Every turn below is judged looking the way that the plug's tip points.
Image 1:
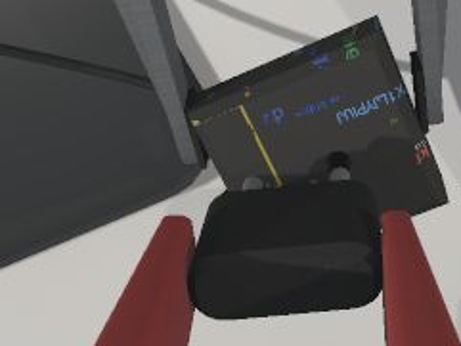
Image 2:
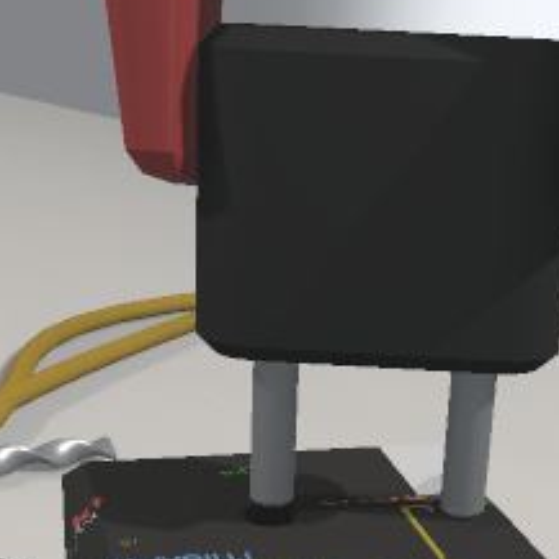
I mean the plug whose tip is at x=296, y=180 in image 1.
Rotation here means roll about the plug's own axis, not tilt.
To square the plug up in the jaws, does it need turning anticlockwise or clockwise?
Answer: clockwise
